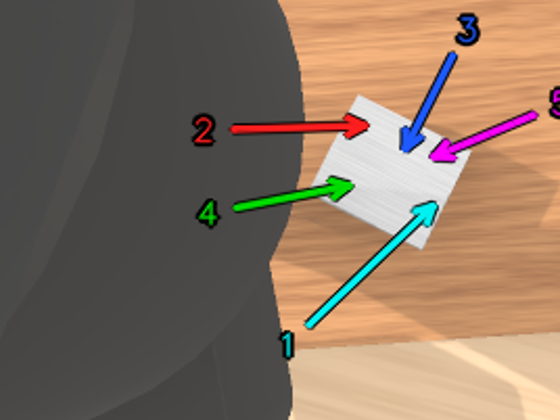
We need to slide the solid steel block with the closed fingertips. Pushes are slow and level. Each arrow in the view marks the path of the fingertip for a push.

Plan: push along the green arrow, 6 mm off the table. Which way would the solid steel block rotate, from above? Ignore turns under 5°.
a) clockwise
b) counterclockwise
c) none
c
